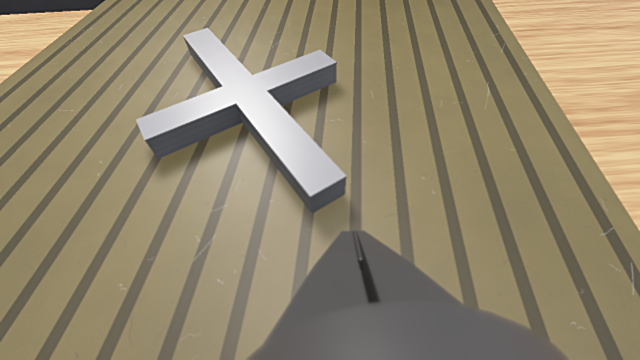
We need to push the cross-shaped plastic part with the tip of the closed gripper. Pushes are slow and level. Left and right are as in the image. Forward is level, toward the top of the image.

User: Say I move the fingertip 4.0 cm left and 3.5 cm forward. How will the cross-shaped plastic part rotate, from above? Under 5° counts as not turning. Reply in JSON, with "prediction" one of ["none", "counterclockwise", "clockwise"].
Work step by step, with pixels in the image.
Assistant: The push goes from (352, 235) to (264, 169).
In the image, it goes mostly left.
The center of mass is at (247, 98). Projected to the push's height, it's at (248, 102).
The push's line passes below the center of mass.
Pushing left, below the center of mass, turns it clockwise.
Answer: {"prediction": "clockwise"}

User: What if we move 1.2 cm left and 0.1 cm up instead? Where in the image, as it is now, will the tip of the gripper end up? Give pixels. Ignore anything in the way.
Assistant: (323, 234)
